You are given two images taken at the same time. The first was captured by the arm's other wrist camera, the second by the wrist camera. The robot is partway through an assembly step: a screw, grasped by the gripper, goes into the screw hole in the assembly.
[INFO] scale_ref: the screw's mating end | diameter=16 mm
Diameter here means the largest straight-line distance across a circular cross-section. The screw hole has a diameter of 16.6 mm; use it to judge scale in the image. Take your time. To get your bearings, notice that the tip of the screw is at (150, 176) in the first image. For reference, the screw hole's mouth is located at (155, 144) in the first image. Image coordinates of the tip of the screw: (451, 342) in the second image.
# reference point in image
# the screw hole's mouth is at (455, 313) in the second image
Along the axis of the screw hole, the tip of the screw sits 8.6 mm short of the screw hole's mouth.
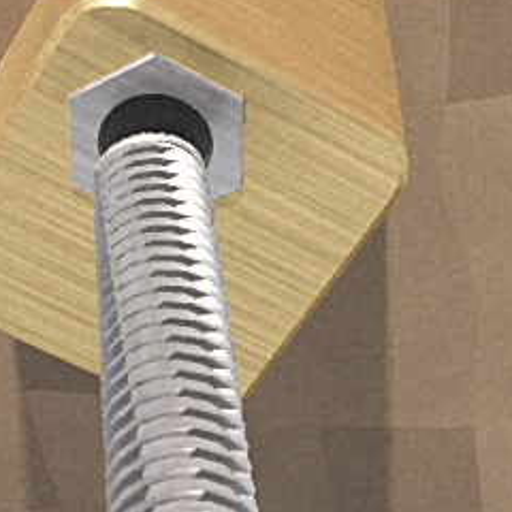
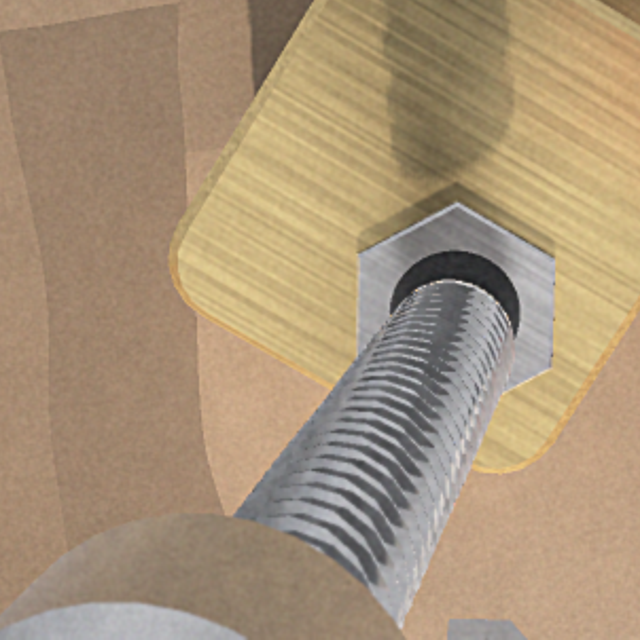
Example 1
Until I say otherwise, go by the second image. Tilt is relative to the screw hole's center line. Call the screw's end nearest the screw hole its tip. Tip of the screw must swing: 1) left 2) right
1

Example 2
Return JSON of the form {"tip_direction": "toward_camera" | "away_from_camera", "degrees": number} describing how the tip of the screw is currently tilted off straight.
{"tip_direction": "away_from_camera", "degrees": 6}

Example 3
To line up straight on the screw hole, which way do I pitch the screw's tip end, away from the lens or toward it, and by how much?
Toward the lens, 6°
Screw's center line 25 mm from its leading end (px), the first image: (162, 301)
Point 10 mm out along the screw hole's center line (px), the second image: (451, 347)
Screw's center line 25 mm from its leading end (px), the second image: (406, 418)
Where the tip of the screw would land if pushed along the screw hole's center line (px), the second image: (455, 313)
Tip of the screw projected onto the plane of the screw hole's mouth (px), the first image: (155, 144)
